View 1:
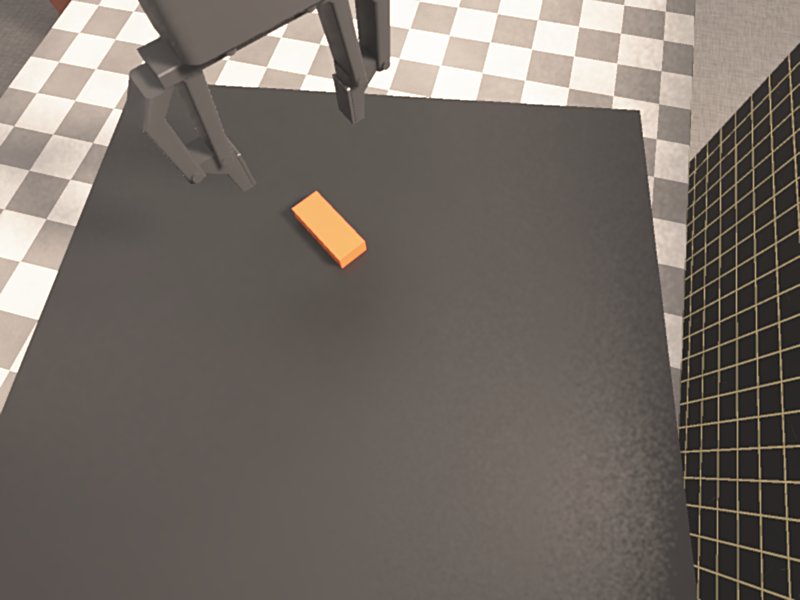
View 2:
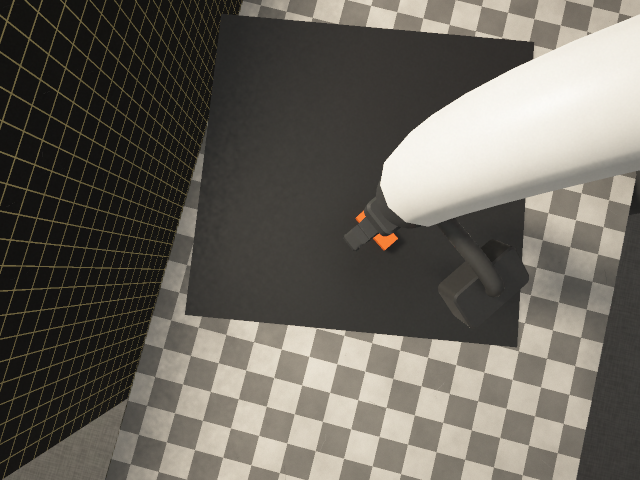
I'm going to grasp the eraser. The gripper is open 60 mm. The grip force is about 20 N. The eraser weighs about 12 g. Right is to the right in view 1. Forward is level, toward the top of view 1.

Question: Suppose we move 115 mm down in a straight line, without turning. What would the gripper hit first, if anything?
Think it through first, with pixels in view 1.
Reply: Path of the gripper's tip: (299, 145) to (334, 247)
Height above the table: 101 mm to -14 mm
After 102 mm, a finger hits the table at (360, 210).
Answer: The table
